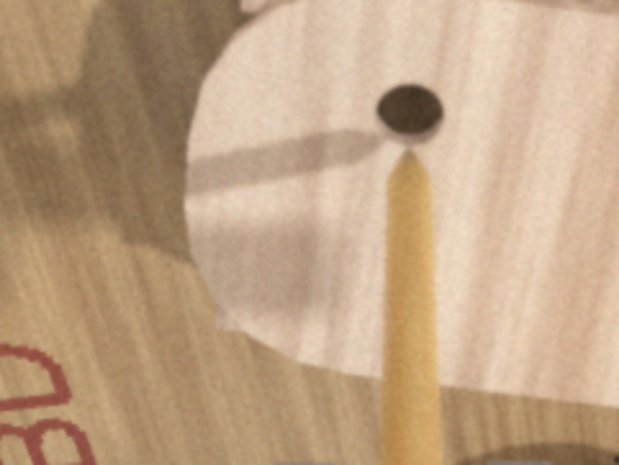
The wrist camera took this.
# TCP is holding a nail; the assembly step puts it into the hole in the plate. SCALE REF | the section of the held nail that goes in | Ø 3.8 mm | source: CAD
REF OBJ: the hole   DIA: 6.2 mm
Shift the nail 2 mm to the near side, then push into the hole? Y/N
Yes. It's already straight, so go ahead.
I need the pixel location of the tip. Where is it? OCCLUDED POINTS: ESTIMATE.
[409, 150]
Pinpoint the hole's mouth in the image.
[409, 115]
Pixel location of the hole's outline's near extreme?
[410, 83]
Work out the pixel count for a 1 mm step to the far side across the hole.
10.2
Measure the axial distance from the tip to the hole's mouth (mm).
3 mm
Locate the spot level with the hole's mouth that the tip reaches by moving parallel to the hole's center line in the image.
[409, 134]
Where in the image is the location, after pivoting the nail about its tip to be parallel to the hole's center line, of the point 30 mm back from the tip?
[402, 358]
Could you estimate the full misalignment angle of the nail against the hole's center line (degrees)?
1°
